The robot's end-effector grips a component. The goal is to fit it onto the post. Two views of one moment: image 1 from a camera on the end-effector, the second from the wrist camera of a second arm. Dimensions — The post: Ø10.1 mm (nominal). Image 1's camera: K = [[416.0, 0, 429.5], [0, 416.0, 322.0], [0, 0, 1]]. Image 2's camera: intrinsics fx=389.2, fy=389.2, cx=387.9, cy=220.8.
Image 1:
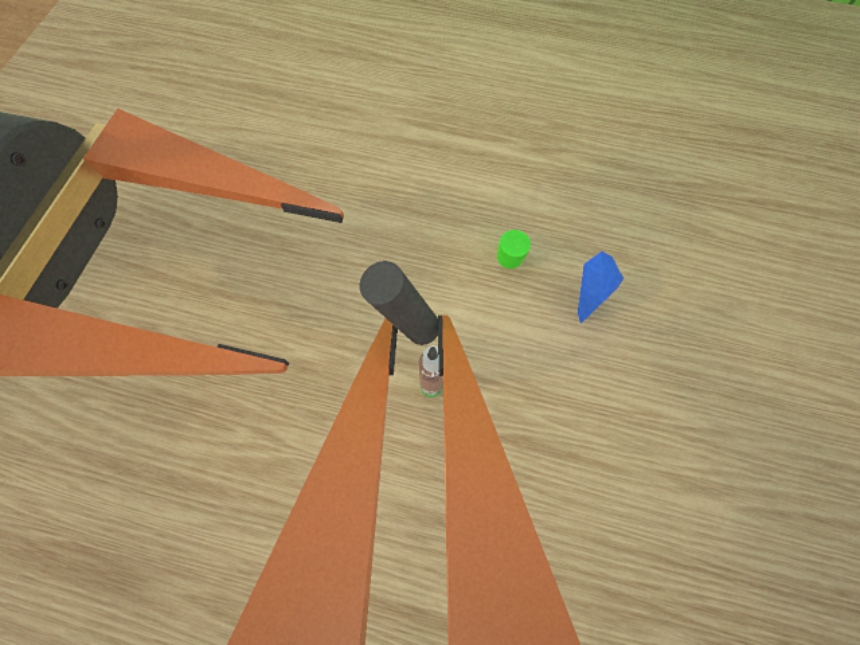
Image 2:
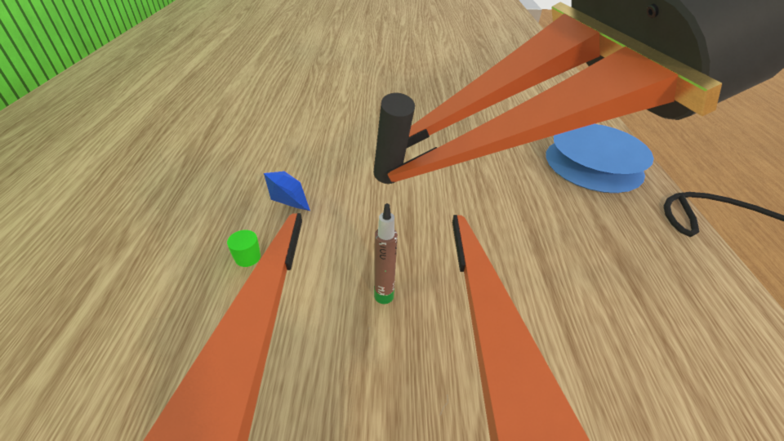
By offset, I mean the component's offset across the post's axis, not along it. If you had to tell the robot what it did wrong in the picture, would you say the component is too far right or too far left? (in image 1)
I'd say it's too far left.

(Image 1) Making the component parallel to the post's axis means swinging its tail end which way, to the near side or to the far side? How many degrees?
0.9 degrees to the far side

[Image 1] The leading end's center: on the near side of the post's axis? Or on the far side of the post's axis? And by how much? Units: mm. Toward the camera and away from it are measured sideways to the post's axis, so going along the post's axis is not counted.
1.6 mm to the far side

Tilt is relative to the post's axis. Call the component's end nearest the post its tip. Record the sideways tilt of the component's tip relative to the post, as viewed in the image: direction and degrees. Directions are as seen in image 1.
Right, 15.7°

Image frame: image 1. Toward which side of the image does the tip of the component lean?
Right
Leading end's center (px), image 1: (423, 328)
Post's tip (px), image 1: (432, 349)
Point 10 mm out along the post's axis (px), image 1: (433, 343)
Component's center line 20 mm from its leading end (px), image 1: (407, 311)
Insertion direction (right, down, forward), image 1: [-0.01, 0.34, 0.94]
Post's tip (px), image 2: (387, 205)
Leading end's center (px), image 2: (387, 173)
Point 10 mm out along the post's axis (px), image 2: (387, 191)
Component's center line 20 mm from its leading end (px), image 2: (391, 146)
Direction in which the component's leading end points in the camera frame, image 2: [-0.10, 0.52, 0.84]
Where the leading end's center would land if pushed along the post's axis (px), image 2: (385, 210)
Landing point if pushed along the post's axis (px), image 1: (424, 346)
